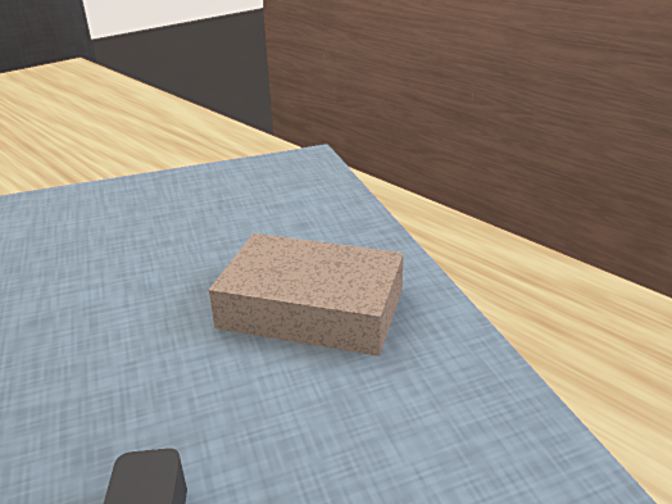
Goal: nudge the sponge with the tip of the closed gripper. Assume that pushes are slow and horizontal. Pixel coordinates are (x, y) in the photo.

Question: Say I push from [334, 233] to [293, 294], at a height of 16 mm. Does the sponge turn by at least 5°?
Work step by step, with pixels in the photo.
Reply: In the photo, it goes mostly down.
The center of mass is at [311, 289].
The push's line passes left of the center of mass.
Pushing down, left of the center of mass, turns it counterclockwise.
Answer: Yes.
